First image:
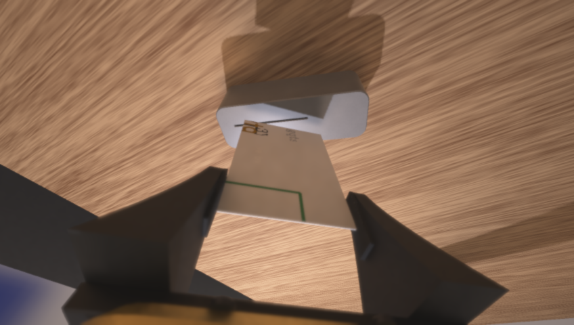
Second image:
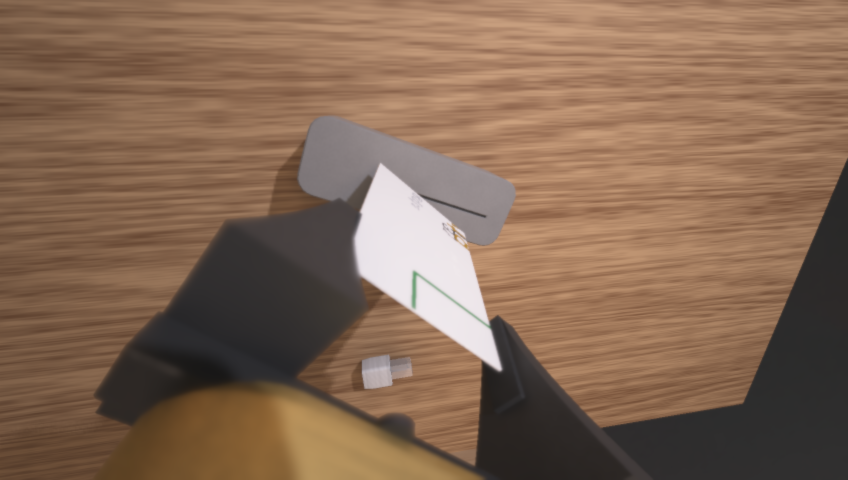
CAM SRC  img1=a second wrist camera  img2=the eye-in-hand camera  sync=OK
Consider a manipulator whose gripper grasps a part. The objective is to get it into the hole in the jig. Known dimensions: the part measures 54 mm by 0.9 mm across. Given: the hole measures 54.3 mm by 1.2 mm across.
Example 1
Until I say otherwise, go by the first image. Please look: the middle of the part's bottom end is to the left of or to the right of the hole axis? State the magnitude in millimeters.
Right, 10 mm
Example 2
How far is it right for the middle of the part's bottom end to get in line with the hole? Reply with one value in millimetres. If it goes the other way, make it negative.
-10
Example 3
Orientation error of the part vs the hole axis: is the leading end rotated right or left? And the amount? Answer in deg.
Left, 3 deg
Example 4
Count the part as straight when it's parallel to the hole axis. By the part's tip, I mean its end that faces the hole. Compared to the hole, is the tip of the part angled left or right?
Left.
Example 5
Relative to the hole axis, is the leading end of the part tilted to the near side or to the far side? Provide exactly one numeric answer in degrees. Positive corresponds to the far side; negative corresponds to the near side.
10
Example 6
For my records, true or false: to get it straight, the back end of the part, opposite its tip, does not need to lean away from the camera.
False
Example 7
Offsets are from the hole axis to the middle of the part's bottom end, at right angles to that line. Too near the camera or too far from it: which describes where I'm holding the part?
Too near the camera.
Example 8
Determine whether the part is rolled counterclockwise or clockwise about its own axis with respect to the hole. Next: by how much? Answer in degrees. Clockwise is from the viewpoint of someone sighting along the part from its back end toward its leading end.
Clockwise, 21 deg
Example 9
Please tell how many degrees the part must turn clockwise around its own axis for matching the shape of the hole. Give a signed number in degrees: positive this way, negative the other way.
-21
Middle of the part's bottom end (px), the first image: (283, 127)
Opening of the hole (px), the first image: (270, 122)
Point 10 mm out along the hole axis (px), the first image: (269, 129)
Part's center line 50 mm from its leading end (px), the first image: (286, 167)
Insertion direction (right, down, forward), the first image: [0.03, -0.67, 0.74]
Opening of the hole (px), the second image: (439, 202)
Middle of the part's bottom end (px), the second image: (423, 200)
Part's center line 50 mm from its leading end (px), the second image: (425, 251)
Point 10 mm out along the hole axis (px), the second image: (443, 207)
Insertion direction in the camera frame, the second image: [-0.16, -0.35, 0.92]
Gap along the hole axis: 9 mm
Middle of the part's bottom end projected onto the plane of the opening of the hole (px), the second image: (421, 196)
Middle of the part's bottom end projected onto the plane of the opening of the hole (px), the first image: (284, 120)
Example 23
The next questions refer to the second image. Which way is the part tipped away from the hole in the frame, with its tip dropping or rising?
rising
